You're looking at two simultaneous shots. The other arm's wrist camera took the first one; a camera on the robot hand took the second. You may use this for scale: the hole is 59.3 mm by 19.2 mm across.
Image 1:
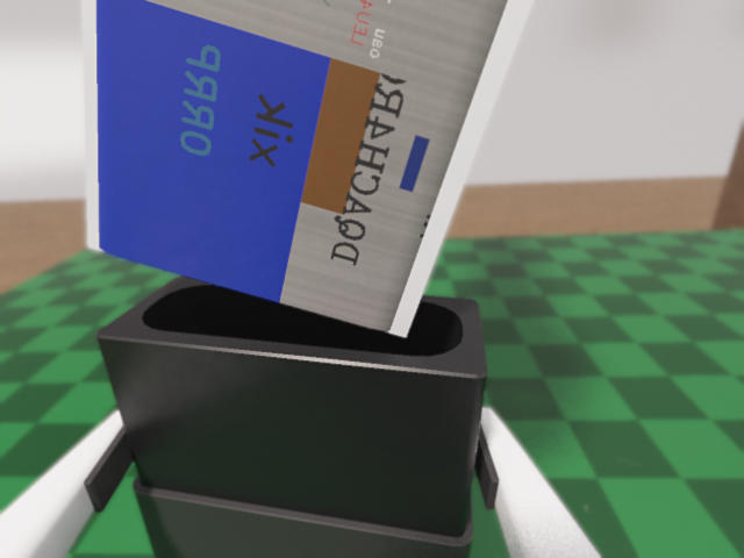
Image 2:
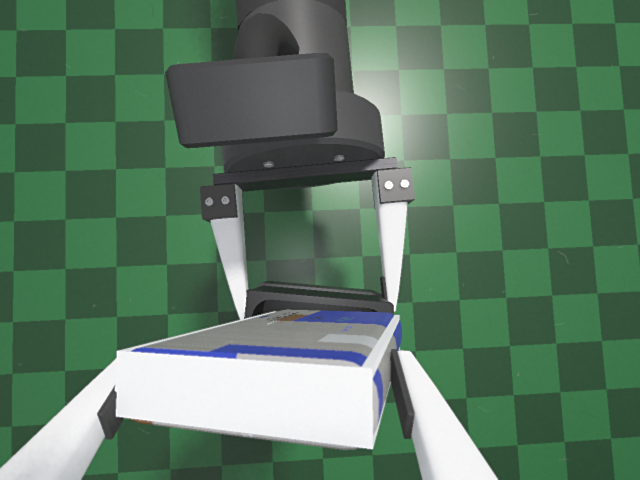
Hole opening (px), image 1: (300, 315)
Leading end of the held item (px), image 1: (258, 275)
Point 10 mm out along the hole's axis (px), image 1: (296, 265)
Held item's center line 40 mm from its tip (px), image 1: (302, 27)
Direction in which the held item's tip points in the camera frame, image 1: [-0.27, 0.86, 0.44]
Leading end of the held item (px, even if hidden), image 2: (335, 329)
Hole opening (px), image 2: (318, 325)
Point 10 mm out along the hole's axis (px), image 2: (318, 329)
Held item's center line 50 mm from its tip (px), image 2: (296, 353)
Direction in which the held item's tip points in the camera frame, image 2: [0.27, 0.09, 0.96]
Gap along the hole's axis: 7.7 mm
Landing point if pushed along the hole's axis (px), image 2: (334, 326)
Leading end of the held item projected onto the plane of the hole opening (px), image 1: (263, 312)

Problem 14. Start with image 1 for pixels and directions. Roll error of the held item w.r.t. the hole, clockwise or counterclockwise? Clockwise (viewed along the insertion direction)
Counterclockwise

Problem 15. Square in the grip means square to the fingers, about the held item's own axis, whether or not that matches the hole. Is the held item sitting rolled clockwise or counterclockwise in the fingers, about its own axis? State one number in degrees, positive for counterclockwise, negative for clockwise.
-0.2

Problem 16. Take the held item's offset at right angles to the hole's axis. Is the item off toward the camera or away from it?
away

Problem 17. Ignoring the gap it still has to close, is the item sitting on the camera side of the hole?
No

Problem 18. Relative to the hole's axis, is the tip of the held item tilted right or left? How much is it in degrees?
Left, 14.2°

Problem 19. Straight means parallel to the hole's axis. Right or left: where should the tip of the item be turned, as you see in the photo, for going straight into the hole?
right

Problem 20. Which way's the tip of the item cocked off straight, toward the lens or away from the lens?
Away

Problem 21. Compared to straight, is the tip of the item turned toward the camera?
No

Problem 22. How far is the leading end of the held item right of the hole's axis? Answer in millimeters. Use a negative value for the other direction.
-6.7

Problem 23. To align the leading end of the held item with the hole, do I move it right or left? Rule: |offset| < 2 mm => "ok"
Right
